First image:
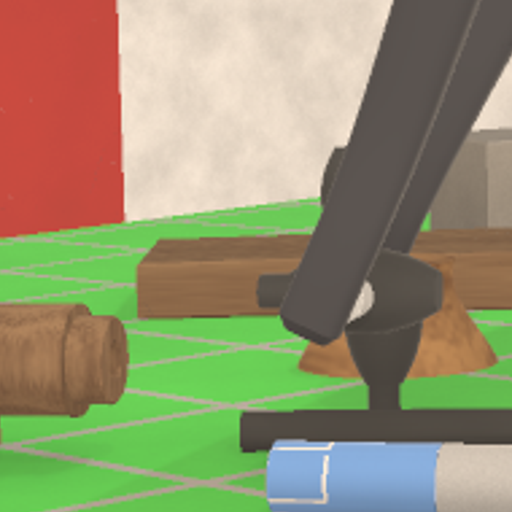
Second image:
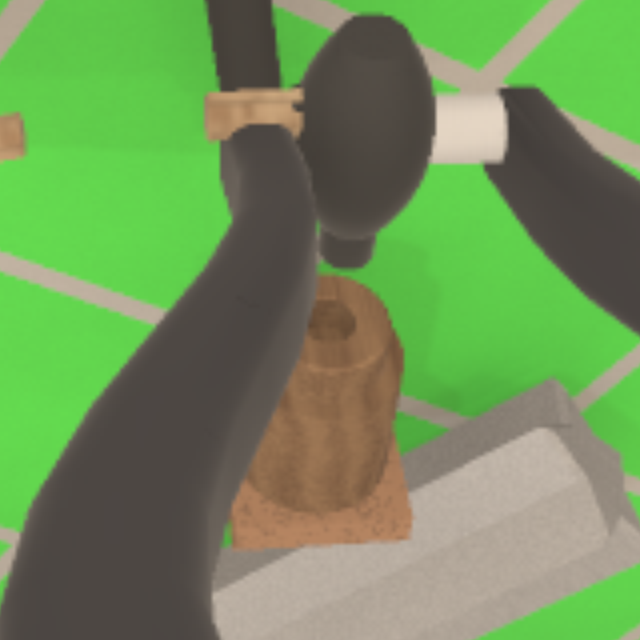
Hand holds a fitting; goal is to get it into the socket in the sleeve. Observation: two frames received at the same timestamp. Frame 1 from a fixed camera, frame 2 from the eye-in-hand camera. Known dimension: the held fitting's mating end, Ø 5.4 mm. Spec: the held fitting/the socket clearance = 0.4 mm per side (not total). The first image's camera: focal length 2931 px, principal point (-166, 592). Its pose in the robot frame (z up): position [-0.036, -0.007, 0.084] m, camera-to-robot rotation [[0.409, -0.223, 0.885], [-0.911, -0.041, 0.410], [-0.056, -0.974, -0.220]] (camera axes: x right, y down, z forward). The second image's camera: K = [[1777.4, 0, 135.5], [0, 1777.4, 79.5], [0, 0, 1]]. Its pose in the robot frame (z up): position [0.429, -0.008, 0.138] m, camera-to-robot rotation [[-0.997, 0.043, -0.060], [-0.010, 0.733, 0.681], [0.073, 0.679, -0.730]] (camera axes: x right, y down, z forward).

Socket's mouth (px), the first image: (115, 360)
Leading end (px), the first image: (261, 291)
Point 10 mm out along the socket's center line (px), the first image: (176, 360)
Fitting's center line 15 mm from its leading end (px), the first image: (357, 291)
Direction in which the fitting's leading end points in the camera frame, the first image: [-0.91, -0.04, 0.41]
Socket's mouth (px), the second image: (327, 319)
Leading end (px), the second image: (345, 250)
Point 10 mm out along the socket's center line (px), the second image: (335, 259)
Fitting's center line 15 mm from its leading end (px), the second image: (361, 139)
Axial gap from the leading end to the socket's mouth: 23.3 mm
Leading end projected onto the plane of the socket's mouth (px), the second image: (325, 398)
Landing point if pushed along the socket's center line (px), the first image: (116, 291)
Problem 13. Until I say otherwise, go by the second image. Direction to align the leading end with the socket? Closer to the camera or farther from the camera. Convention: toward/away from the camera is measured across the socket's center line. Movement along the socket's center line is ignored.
Farther
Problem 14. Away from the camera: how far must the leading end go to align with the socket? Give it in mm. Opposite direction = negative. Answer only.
+10.7
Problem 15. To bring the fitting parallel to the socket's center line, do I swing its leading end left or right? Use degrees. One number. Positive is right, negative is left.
0
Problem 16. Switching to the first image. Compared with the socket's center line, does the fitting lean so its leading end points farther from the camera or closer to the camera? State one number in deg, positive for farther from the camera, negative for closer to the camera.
0
